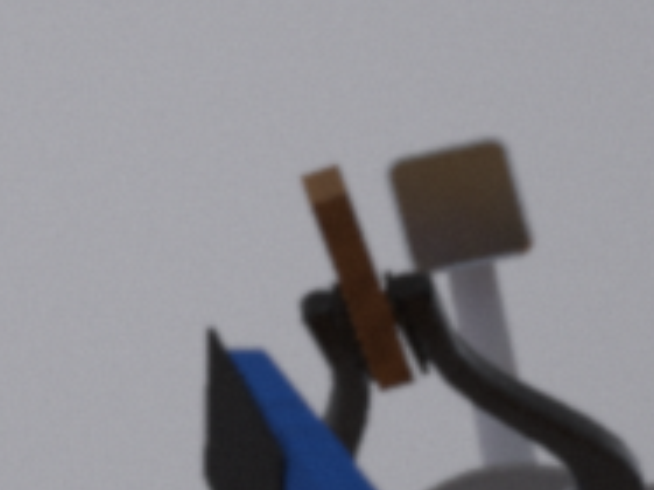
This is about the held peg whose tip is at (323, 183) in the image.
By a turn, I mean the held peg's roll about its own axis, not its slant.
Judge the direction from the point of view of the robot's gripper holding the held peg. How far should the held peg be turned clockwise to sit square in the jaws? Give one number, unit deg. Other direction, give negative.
-10
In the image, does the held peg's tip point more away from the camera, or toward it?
Toward
